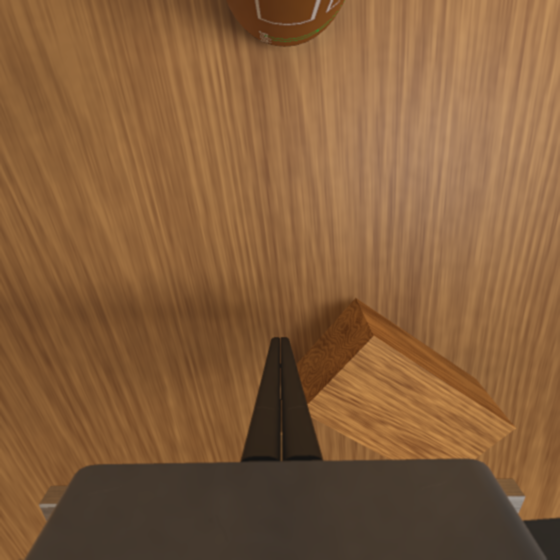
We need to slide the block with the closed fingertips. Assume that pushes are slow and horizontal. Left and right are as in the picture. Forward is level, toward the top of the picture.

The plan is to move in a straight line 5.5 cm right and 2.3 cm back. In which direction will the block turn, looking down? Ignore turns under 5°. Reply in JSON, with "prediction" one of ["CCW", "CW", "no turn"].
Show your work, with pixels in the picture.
The push goes from (280, 339) to (382, 374).
In the picture, it goes mostly right.
The center of mass is at (398, 393). Projected to the push's height, it's at (405, 409).
The push's line passes above the center of mass.
Pushing right, above the center of mass, turns it clockwise.
Answer: {"prediction": "CW"}

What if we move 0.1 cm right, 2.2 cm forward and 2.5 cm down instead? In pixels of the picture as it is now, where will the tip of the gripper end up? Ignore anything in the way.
(281, 280)

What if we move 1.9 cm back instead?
(280, 369)

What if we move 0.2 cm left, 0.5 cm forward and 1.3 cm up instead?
(275, 346)

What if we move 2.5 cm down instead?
(279, 315)

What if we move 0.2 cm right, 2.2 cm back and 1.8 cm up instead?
(284, 399)

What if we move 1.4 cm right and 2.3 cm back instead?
(305, 376)

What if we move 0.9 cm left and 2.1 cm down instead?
(263, 318)
